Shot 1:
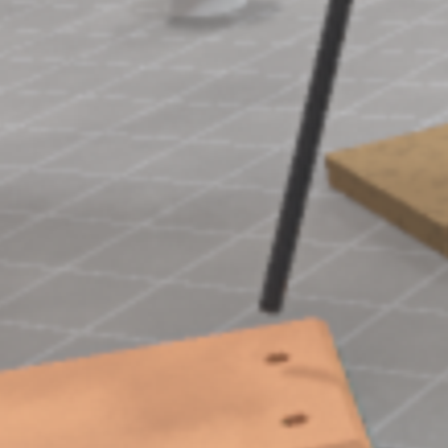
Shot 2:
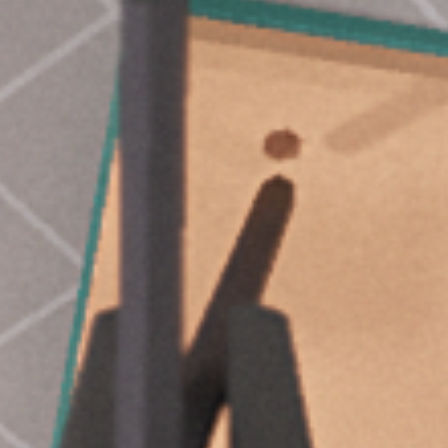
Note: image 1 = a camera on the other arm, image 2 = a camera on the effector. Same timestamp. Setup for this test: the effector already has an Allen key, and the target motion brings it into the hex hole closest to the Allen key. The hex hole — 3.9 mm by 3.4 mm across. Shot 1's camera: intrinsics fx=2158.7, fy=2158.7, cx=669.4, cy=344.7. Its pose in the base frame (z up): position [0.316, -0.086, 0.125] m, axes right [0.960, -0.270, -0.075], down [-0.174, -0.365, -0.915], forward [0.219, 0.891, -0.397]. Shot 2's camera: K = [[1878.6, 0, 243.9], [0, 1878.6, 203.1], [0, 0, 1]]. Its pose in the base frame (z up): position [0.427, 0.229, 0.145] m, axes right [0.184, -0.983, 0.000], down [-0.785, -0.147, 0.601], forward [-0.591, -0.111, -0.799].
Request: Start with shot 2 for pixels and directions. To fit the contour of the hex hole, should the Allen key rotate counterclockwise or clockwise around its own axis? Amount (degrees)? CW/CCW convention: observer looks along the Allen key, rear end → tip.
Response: Can't tell exactly from this view: somewhere between 17.0 degrees clockwise and 13.0 degrees counterclockwise. A closer look or another angle would help.
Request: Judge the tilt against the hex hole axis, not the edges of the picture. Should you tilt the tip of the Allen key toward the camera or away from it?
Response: toward
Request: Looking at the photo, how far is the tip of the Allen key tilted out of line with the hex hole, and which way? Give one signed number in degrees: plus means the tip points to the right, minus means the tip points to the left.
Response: 5.2°
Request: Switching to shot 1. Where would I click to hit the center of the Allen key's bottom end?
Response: (269, 312)
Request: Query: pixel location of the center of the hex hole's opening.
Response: (276, 358)
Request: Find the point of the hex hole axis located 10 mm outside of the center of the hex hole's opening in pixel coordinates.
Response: (266, 294)
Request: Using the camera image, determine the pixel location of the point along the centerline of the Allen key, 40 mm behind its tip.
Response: (331, 40)
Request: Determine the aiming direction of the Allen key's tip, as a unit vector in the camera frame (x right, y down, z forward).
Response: [-0.25, 0.96, 0.12]
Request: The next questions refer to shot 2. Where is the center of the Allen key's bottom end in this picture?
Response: (278, 192)
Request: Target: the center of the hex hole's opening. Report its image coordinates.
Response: (283, 146)
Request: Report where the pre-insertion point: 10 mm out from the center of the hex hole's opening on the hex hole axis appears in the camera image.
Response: (285, 212)
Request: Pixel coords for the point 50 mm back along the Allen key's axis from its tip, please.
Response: (210, 365)
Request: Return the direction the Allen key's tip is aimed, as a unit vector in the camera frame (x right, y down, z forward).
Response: [0.10, -0.23, 0.97]
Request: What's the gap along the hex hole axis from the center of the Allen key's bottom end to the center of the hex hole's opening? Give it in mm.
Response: 7.1 mm
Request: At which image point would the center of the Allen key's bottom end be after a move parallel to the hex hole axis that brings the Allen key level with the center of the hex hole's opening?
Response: (277, 146)
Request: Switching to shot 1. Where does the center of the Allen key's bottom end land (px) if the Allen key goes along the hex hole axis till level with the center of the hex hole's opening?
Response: (276, 357)
